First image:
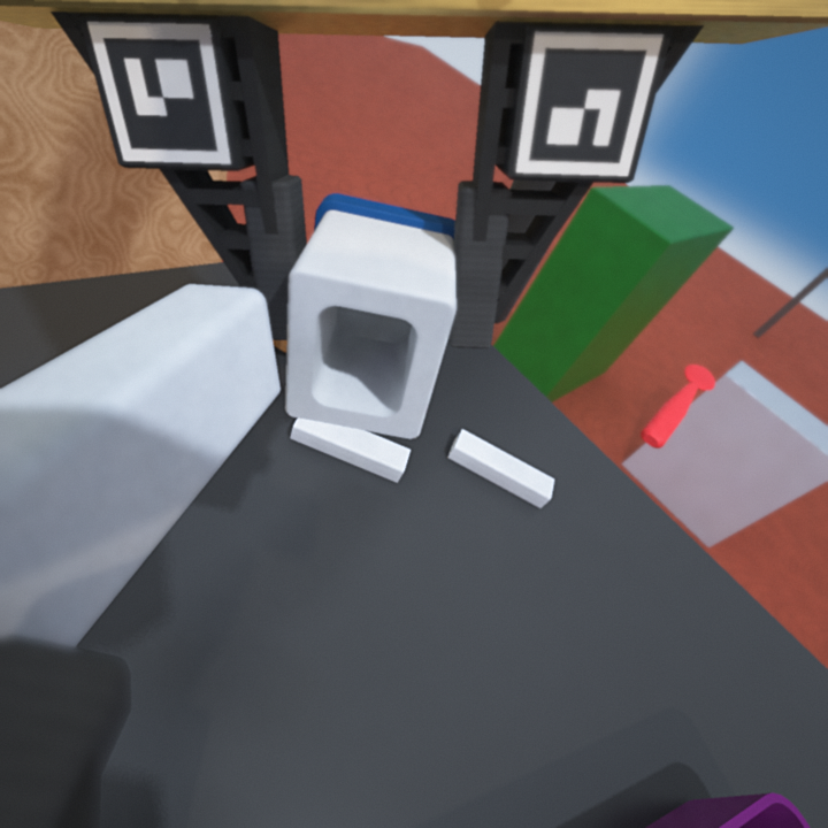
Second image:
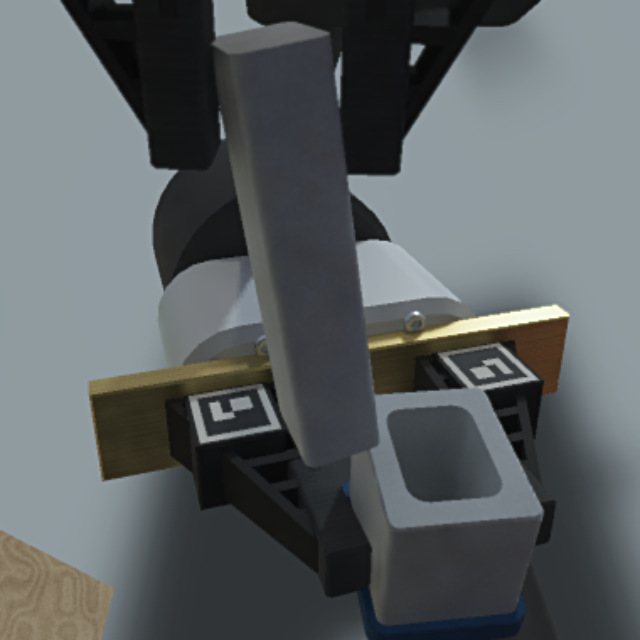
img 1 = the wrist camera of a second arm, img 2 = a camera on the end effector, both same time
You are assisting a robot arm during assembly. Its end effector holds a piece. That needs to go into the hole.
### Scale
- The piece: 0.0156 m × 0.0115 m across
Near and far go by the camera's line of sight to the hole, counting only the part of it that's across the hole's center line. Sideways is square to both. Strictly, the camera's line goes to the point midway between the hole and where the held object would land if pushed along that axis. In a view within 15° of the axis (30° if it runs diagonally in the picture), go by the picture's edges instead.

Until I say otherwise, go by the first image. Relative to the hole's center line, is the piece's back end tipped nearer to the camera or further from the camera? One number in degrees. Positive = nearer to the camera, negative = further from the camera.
4
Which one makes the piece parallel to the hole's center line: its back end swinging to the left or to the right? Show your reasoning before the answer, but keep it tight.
Tip at (233, 343)
30 mm back along its center line: (54, 497)
If it were straight, that would be at (112, 534)
The difference has a component of 65.0 px to the left
At about 13.17 px/mm, that's 65.0 / 13.17 = 4.9 mm
Its back end leans asin(4.9 / 30) = 9° that way, so its tip points to the right
Answer: right
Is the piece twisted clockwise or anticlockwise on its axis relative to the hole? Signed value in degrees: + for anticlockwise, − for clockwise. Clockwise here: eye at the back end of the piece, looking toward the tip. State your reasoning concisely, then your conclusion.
Across its tip, its midline runs from (220, 286) to (243, 393)
Matched to the hole, that would run from (232, 288) to (233, 391)
So it's rolled about 12° anticlockwise
Answer: 12
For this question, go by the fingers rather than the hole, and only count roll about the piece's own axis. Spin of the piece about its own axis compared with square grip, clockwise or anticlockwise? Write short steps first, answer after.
Across its tip, its midline runs from (220, 286) to (243, 393)
Square in the fingers, that would run from (242, 292) to (224, 388)
So it's rolled about 21° anticlockwise
Answer: anticlockwise
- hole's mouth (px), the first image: (361, 366)
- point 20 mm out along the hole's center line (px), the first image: (337, 467)
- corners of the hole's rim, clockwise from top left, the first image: (317, 301), (422, 322), (398, 420), (310, 403)
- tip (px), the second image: (327, 424)
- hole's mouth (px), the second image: (441, 450)
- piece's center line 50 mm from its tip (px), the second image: (274, 98)
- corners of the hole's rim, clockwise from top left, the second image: (382, 410), (467, 404), (508, 495), (410, 504)
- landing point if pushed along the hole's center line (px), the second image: (326, 444)
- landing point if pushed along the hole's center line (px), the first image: (243, 326)
